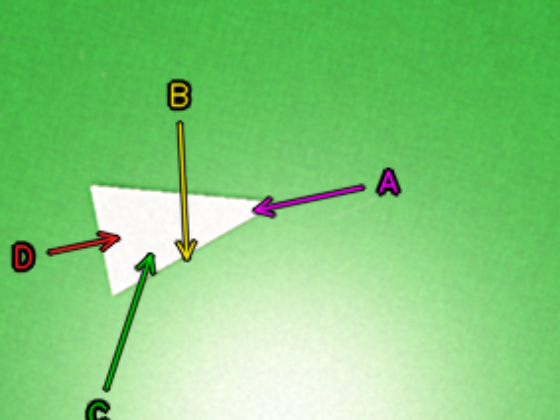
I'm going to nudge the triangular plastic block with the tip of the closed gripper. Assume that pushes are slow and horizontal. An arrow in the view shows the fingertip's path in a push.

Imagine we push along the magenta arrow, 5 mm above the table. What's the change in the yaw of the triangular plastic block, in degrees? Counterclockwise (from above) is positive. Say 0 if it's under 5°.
0
